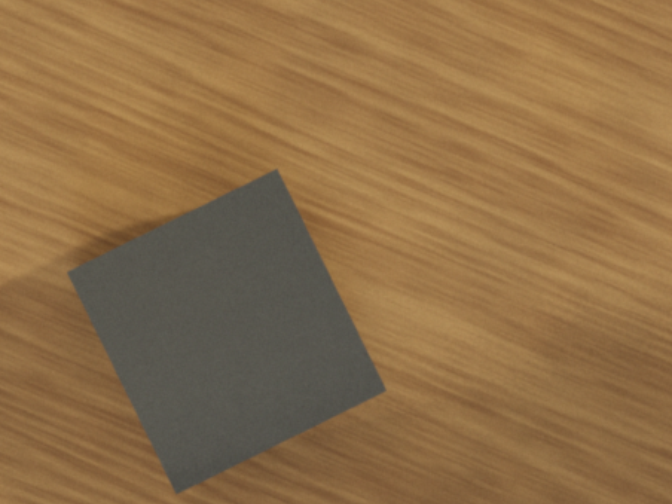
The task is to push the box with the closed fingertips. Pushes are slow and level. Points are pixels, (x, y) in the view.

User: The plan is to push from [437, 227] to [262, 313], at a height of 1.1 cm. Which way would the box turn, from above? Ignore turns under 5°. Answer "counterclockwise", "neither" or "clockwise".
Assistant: neither
